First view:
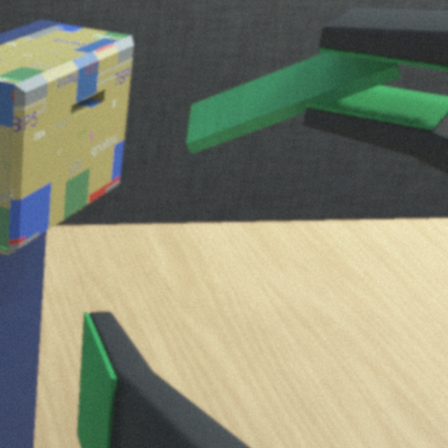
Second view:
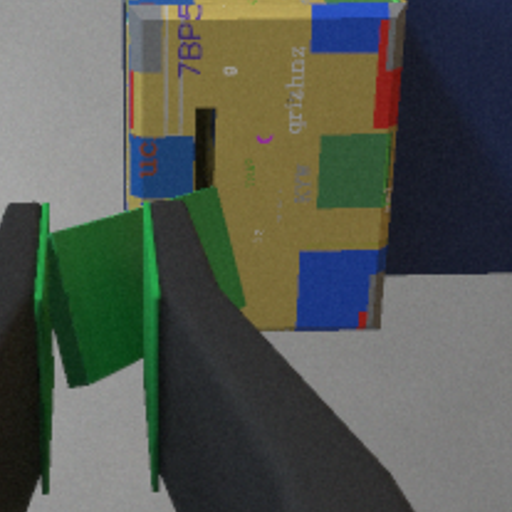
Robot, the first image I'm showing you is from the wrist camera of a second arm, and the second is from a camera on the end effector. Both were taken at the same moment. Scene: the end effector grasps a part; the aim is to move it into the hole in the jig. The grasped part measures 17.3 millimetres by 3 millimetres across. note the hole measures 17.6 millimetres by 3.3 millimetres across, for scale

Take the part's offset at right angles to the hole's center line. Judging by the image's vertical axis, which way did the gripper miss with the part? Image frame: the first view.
Down

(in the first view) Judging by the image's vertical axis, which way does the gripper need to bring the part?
Up

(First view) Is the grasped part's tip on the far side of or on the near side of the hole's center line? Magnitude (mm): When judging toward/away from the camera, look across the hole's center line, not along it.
near side, 2.1 mm

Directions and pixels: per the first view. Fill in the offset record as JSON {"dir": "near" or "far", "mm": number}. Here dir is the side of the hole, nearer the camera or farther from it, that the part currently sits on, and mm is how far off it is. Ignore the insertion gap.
{"dir": "near", "mm": 2.1}

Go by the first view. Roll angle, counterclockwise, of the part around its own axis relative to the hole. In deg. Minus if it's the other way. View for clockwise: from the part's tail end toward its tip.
19

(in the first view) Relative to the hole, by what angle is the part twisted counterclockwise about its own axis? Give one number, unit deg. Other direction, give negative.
19

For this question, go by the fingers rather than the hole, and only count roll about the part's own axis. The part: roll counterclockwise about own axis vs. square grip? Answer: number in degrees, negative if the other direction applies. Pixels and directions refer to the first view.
15

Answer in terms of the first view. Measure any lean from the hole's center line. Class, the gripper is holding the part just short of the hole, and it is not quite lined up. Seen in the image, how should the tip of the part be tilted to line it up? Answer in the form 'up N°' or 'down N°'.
up 32°

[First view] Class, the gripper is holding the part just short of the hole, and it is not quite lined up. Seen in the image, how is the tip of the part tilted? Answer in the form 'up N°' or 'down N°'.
down 32°

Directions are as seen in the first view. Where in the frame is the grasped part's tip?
[191, 128]

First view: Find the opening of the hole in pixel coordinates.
[88, 103]

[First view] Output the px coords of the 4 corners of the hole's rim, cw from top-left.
[71, 105], [105, 88], [104, 101], [70, 118]

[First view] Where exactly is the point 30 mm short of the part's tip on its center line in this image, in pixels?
[319, 80]

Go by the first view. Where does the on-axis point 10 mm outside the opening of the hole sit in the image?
[123, 110]

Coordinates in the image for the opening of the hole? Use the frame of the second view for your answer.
[204, 159]

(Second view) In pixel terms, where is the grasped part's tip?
[222, 247]

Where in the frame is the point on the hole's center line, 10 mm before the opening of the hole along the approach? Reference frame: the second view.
[209, 182]

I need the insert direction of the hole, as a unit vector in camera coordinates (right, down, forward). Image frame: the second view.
[-0.02, -0.40, 0.92]

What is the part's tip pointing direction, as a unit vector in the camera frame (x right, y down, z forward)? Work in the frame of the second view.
[0.47, -0.14, 0.87]

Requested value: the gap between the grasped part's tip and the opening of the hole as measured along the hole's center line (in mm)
29.2 mm

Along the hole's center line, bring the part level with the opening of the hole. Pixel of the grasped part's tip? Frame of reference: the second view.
[205, 173]

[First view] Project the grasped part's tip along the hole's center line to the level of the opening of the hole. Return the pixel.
[83, 106]
